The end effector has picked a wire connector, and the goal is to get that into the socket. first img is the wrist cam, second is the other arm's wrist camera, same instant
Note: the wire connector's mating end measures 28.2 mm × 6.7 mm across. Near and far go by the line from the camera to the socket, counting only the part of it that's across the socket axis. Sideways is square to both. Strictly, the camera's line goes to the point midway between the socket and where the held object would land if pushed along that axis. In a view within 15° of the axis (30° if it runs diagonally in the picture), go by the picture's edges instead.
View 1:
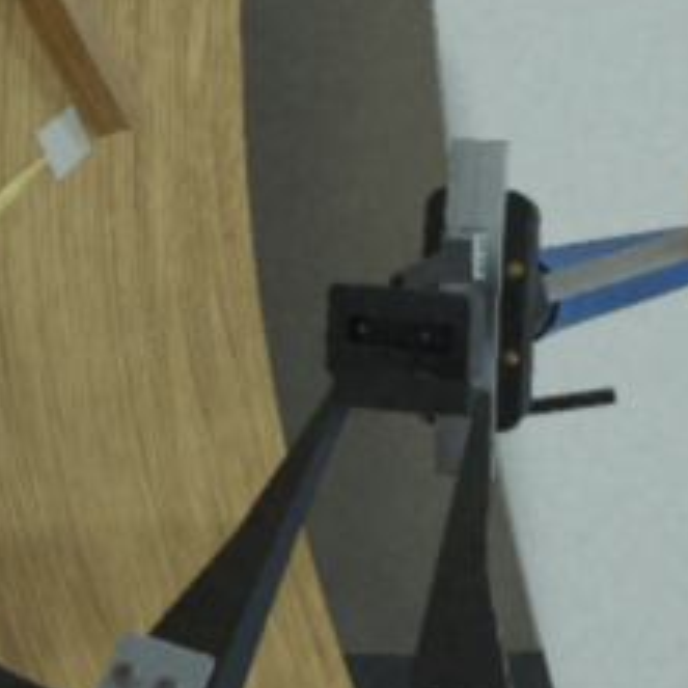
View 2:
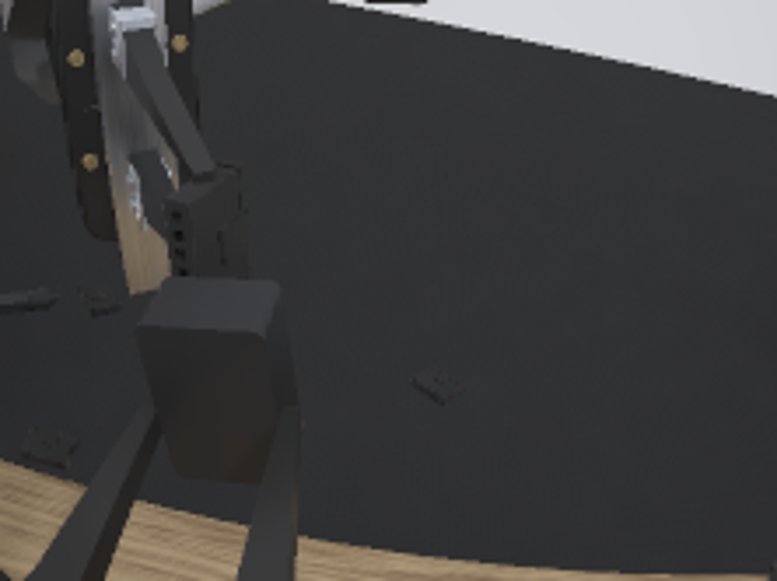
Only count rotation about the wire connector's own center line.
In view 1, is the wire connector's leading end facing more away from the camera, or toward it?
away
